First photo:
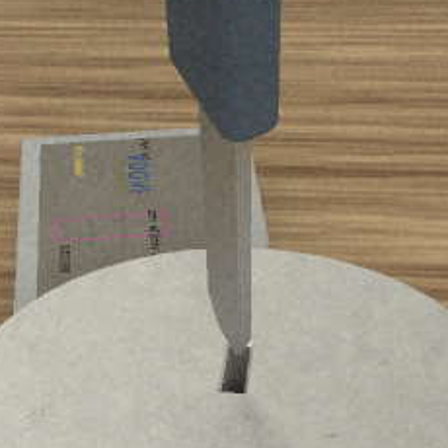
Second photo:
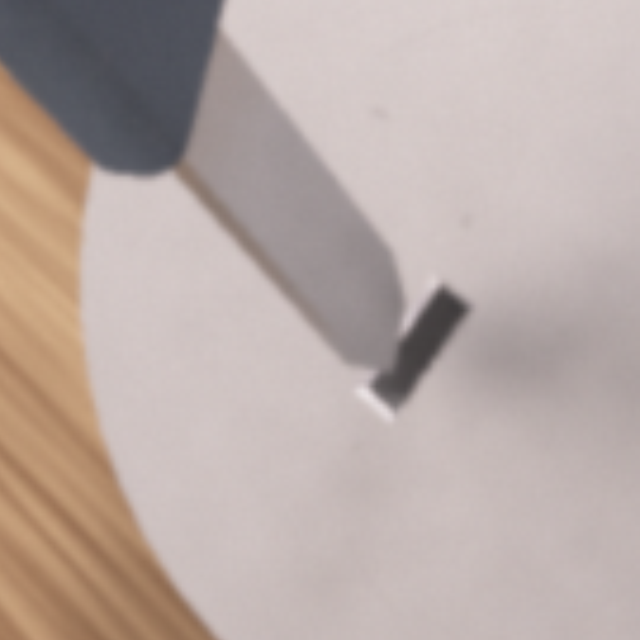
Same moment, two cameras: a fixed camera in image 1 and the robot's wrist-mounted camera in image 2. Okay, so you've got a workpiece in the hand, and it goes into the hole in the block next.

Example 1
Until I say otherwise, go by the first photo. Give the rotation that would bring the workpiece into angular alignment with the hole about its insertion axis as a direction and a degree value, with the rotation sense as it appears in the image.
clockwise 32 deg

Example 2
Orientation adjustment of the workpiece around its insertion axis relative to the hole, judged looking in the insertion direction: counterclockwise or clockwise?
clockwise

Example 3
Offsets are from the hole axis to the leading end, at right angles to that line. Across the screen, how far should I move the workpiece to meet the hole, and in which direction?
1.1 mm to the right

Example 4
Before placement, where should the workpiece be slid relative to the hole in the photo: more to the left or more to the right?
It should be slid more to the right.

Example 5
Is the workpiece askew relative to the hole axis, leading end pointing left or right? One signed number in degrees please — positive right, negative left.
1

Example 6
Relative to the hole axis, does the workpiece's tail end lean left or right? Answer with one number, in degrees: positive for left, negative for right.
1

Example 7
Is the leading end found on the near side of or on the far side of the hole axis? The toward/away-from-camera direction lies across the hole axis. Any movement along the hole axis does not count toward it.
Near side

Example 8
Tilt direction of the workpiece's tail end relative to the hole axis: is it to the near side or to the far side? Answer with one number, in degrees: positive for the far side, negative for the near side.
-19

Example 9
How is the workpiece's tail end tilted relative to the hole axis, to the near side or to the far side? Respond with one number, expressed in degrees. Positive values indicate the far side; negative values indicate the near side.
-19
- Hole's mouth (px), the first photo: [236, 366]
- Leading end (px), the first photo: [230, 339]
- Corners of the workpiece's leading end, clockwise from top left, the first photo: [218, 326], [224, 323], [242, 353], [236, 356]
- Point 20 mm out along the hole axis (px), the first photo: [237, 274]
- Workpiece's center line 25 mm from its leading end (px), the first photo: [227, 253]
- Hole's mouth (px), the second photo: [414, 348]
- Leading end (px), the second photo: [394, 337]
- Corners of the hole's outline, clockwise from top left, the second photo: [436, 282], [466, 307], [391, 414], [363, 388]
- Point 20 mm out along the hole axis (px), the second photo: [311, 330]
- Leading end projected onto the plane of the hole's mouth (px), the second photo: [428, 343]
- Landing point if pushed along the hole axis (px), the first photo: [230, 370]

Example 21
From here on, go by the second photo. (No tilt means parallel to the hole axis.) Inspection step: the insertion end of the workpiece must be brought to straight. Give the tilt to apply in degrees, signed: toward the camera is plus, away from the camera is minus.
9°
